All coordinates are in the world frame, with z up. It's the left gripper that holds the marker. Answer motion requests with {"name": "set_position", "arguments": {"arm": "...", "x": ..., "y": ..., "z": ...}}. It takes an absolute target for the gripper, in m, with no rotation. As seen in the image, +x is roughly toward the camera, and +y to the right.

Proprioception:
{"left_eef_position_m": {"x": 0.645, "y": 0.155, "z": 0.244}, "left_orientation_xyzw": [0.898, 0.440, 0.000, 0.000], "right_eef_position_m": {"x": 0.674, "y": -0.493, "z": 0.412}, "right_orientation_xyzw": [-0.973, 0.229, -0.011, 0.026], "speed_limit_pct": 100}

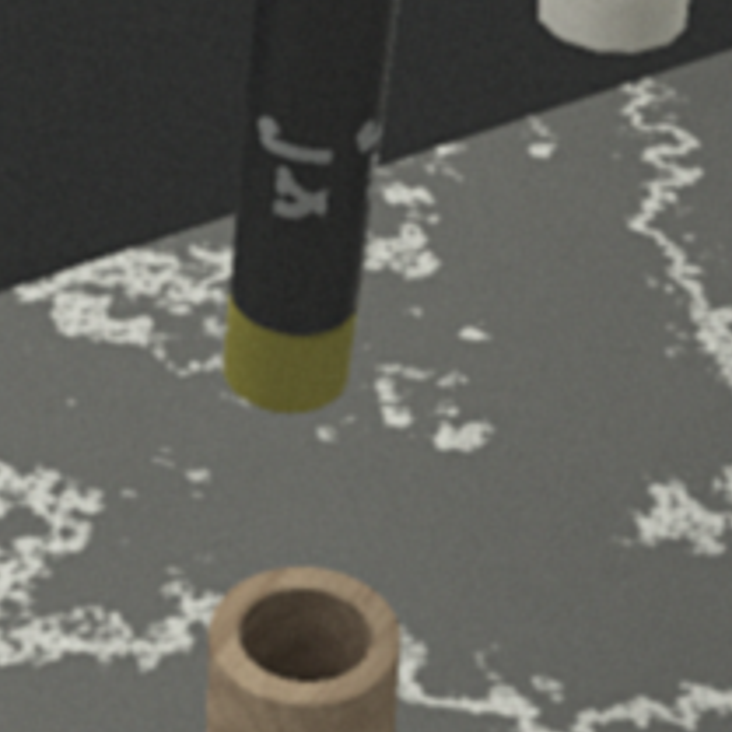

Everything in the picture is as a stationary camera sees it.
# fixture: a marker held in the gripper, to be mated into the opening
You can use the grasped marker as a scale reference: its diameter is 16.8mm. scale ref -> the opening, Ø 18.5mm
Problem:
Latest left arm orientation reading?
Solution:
[0.898, 0.440, 0.000, 0.000]
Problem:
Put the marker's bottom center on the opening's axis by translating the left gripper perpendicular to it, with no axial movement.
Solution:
{"name": "set_position", "arguments": {"arm": "left", "x": 0.648, "y": 0.159, "z": 0.244}}
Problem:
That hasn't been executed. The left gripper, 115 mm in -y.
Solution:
{"name": "set_position", "arguments": {"arm": "left", "x": 0.645, "y": 0.040, "z": 0.244}}
